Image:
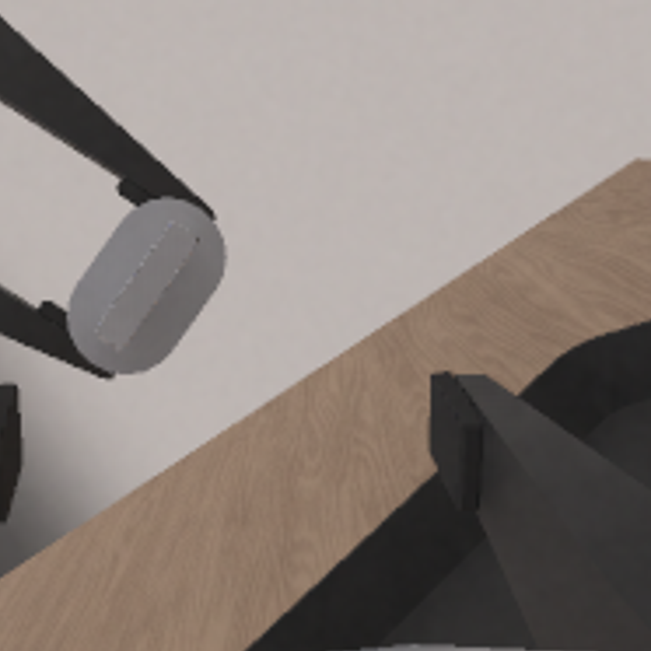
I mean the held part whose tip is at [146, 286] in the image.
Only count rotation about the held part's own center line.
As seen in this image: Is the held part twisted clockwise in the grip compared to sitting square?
yes
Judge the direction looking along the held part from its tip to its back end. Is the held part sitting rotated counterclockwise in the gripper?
no
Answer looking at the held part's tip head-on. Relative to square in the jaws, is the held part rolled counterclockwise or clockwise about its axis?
clockwise
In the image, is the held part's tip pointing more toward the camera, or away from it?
toward
